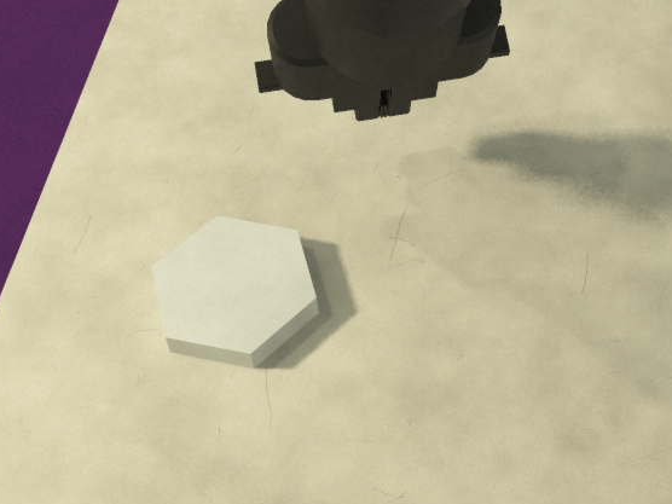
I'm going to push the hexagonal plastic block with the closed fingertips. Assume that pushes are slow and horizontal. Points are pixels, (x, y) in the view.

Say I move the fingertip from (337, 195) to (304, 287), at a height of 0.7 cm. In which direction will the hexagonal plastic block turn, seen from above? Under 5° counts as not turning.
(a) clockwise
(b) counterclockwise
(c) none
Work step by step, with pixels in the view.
In the view, it goes mostly down.
The center of mass is at (235, 289).
The push's line passes right of the center of mass.
Pushing down, right of the center of mass, turns it clockwise.
Answer: a
